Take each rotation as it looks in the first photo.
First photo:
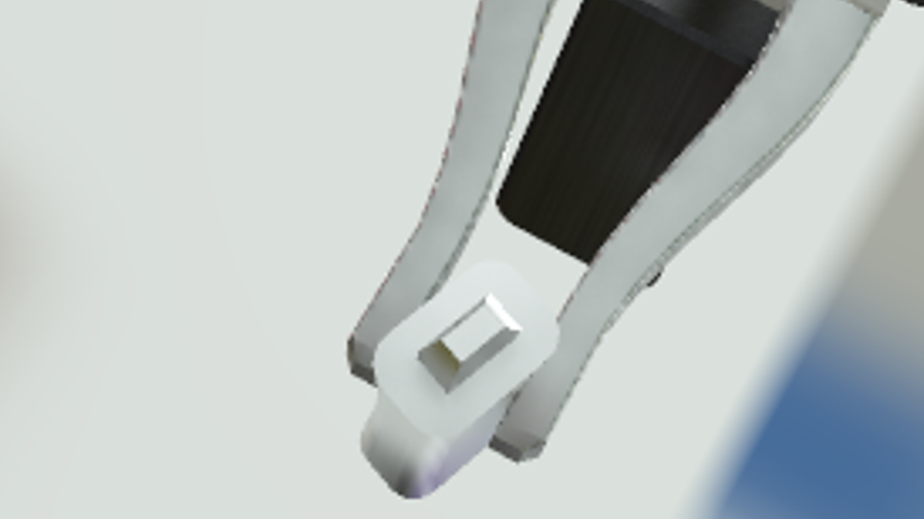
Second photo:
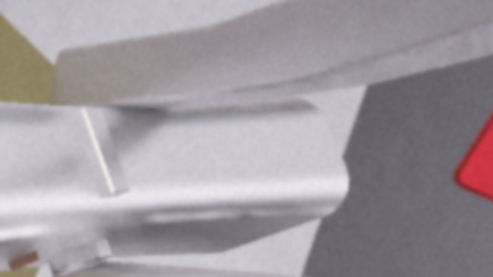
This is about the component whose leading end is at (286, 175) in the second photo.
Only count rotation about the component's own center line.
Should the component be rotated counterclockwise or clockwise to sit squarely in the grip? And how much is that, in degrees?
21 degrees counterclockwise

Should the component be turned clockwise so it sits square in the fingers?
No
